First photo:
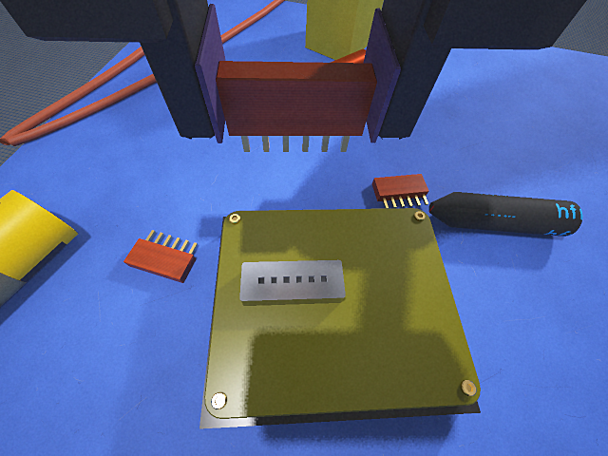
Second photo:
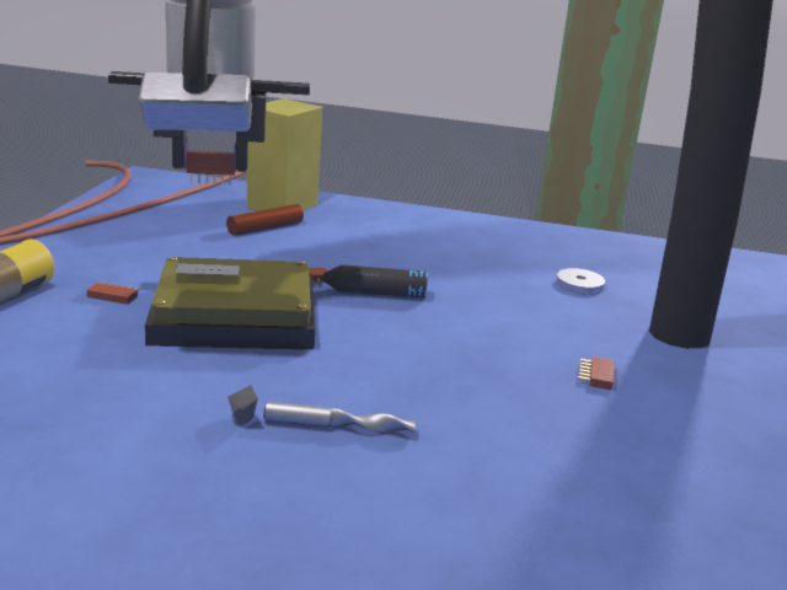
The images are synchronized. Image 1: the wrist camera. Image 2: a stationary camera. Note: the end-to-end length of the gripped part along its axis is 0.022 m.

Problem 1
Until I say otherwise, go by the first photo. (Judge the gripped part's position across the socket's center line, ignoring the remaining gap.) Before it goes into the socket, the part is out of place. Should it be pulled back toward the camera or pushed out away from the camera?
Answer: Pulled back

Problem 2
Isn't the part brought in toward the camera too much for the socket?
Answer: No

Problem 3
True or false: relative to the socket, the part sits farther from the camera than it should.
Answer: True
